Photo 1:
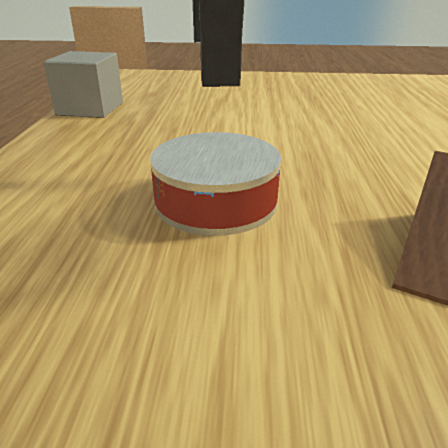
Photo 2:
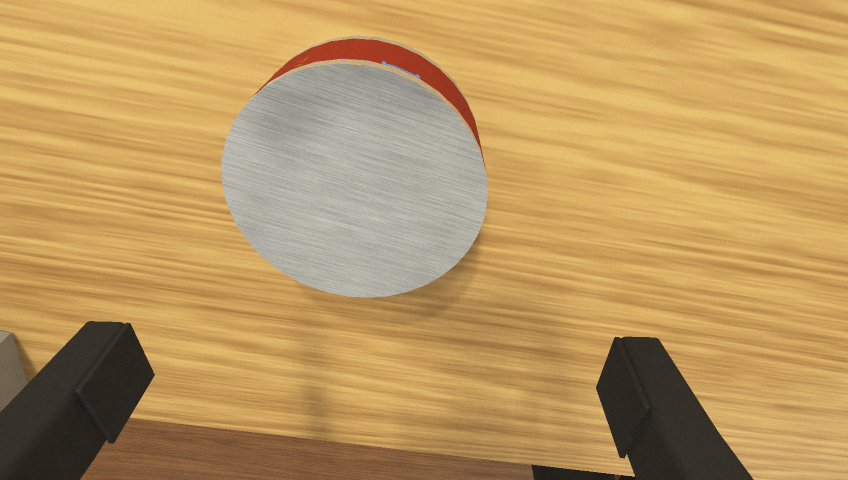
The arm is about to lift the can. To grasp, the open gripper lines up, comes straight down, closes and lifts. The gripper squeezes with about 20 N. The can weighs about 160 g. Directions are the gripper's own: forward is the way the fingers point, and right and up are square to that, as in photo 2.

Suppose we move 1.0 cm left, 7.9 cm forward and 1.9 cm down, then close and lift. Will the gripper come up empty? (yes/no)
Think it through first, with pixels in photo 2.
Open fingertips: (239, 223) and (503, 230)
Their height above the table: 1.9 cm
Way in: clear.
The fingers overlap it by 1.6 cm from their tips.
Width at the pads: 7.9 cm
Once gripped, the pads press on it about 20° from head-on.
Weight: about 160 g
Center of mass: (362, 174), 2.2 cm horizontally from the middle of where it's gripped
The pads can hold that.
Answer: no
